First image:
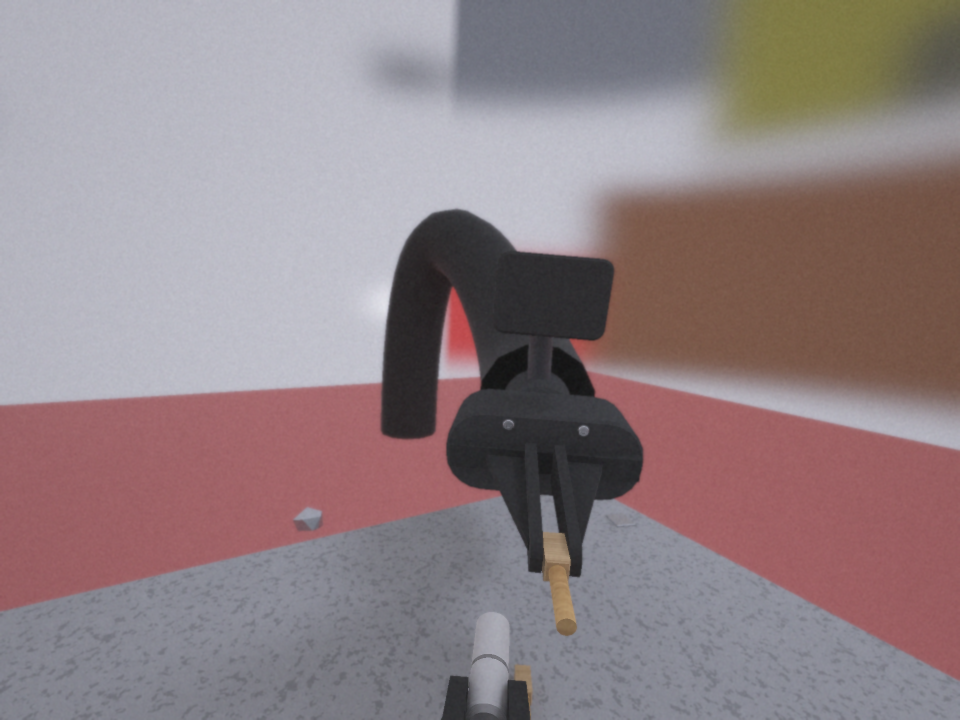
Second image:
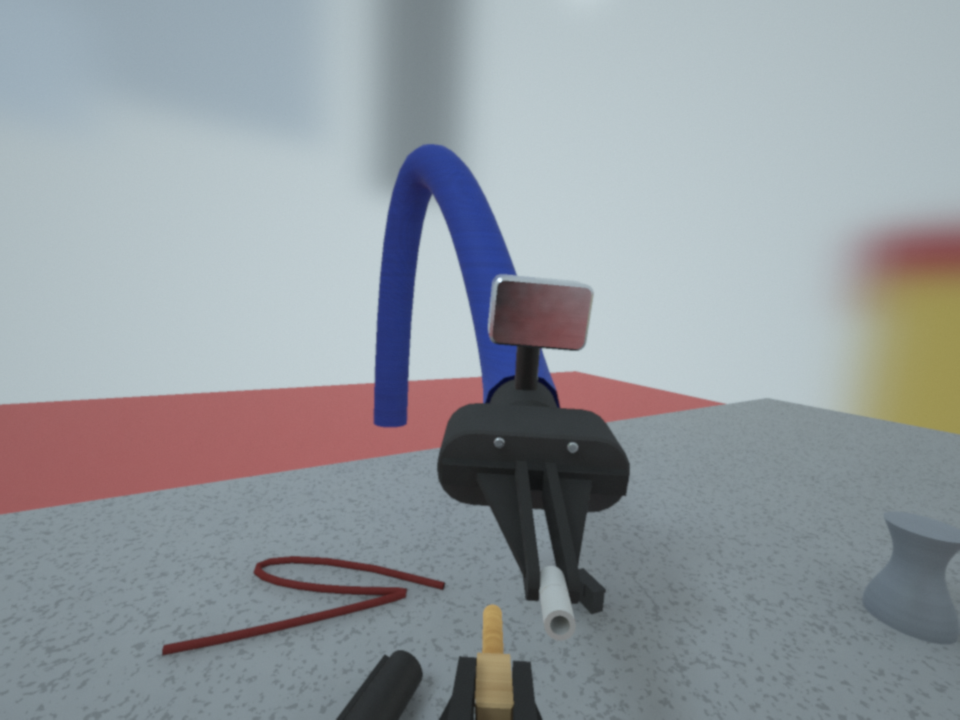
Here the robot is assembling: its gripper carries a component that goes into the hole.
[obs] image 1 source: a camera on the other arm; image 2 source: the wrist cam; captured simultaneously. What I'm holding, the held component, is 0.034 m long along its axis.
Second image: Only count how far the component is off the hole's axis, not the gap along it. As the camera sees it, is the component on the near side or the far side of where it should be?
the near side
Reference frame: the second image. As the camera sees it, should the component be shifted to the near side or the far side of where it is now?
the far side
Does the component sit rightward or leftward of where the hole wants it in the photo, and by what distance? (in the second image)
Leftward, 17.9 mm
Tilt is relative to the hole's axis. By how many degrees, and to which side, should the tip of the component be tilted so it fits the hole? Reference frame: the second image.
2° to the right
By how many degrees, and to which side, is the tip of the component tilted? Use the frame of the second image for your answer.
2° to the left
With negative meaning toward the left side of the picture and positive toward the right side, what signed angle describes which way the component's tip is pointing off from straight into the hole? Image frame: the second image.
-2°
